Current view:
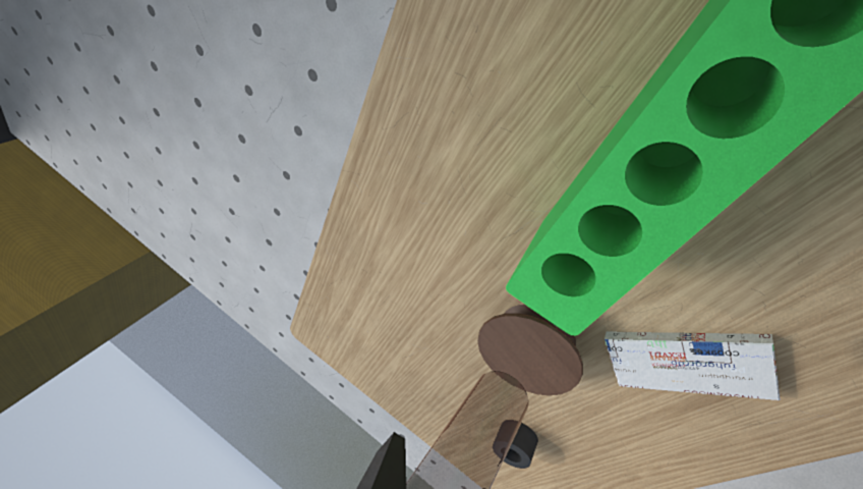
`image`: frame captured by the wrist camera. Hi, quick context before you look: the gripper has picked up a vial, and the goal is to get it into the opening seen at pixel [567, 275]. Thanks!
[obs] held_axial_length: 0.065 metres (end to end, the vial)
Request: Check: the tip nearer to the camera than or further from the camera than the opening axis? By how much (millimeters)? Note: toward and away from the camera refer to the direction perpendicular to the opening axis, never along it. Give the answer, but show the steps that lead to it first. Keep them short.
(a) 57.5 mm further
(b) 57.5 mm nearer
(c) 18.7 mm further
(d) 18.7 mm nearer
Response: Tip at x=502, y=393, opening at x=567, y=275
Gap along the axis ≈ 46.1 mm
Pushed straight in, it lands at x=542, y=304
Its miss has a component of 36.3 px further from the camera
Scale that way ≈ 1.94 px/mm
Offset = 36.3 / 1.94 = 18.7 mm
=> c

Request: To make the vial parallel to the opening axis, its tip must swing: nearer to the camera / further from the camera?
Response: Nearer

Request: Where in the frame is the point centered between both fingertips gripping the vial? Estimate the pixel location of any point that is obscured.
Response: x=437, y=471

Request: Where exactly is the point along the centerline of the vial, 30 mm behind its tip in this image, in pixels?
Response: x=465, y=459

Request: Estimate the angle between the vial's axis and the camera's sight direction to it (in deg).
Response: 40 degrees

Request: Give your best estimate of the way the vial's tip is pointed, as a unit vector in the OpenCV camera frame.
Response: [0.47, -0.27, 0.84]
